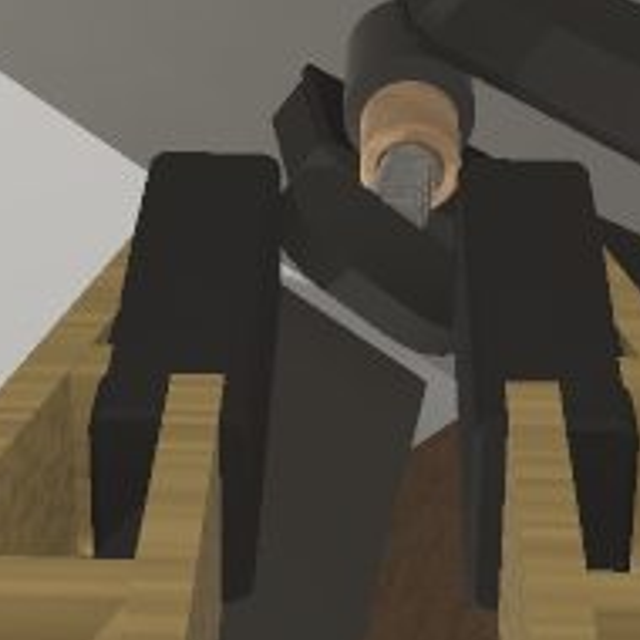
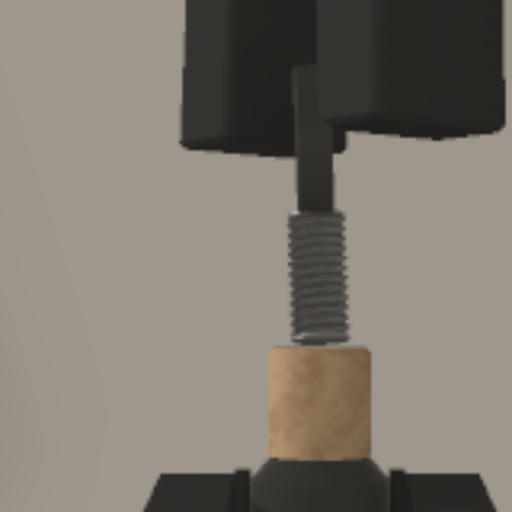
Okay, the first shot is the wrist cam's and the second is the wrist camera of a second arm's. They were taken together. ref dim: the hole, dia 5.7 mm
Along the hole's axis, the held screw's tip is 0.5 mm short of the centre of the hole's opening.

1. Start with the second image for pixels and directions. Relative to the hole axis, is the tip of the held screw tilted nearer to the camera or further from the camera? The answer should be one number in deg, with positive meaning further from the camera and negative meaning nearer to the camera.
-9

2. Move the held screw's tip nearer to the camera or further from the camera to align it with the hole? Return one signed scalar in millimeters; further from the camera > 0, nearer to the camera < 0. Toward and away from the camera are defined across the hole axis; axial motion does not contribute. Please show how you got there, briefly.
The second image: tip at (320,341), hole at (319,347)
The first image: tip at (409,172), hole at (410,170)
Let g be the gap along the axis, d the offset away from the second image's camera, and s the offset to the right in the second image
s ≈ 0.1 mm
In the second image it looks 0.5 mm out along the axis: 1.0 g + 0.03 d = 0.5
In the first image it looks 0.0 mm across the axis (right is positive): -0.8 d + 0.6 s = 0.0
Solving: g = 0.5 mm, d = 0.1 mm
Final answer: -0.1

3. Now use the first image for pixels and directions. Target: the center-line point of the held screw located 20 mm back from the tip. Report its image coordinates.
(368,285)

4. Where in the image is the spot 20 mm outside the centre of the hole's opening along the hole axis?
(412,300)

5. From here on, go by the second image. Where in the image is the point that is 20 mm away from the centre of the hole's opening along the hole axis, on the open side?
(319,100)

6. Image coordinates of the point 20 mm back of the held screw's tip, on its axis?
(311,102)

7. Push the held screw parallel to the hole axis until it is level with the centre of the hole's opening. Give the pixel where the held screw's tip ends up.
(320,347)

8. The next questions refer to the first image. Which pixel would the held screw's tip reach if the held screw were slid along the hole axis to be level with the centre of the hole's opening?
(409,169)

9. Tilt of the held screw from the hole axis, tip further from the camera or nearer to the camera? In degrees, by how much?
further, 4 deg

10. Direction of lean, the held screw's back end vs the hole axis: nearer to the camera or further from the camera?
nearer

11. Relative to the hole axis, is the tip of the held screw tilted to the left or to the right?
right

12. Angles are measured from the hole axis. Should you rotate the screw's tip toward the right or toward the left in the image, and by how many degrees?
Toward the left, 9°
